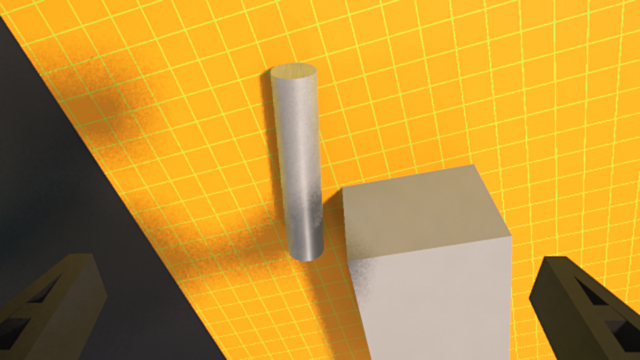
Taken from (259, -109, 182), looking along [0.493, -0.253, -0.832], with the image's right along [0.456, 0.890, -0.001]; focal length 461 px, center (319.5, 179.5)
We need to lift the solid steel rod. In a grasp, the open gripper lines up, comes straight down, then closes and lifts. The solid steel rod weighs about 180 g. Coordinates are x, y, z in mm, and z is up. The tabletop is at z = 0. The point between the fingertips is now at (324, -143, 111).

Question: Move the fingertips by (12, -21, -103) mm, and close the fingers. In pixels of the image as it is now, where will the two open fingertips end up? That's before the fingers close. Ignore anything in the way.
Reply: (176, 133) and (397, 134)

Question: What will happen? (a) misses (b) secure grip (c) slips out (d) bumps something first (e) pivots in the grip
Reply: b

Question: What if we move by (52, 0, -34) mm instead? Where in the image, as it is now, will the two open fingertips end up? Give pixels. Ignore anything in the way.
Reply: (249, 301) and (531, 302)

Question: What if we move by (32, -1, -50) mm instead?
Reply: (220, 229) and (495, 230)

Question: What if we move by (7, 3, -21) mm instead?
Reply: (159, 229) and (521, 231)

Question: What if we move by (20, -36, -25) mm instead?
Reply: (88, 297) and (399, 298)

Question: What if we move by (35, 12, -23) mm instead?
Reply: (248, 281) and (574, 282)

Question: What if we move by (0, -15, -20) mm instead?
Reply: (86, 238) and (448, 240)

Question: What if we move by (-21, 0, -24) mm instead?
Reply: (77, 144) and (476, 146)
